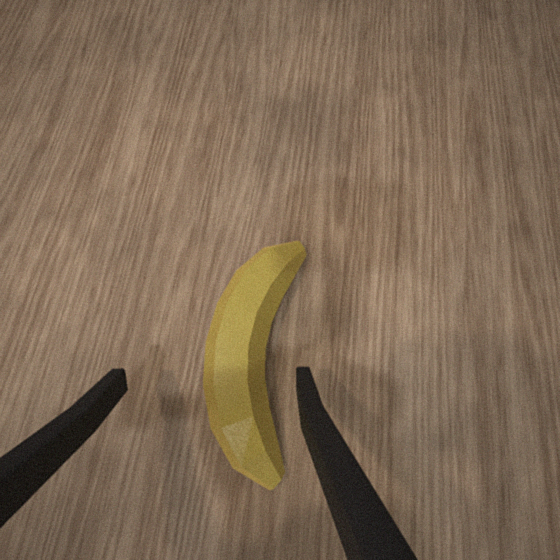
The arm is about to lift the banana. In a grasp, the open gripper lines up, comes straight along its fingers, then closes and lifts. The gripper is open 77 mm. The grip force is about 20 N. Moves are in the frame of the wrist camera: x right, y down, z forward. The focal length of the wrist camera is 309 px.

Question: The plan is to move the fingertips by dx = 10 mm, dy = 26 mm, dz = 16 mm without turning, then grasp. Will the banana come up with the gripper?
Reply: Yes.

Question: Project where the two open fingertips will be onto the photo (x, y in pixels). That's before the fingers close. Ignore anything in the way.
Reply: [161, 422] and [313, 420]

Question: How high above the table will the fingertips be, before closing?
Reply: 9 mm
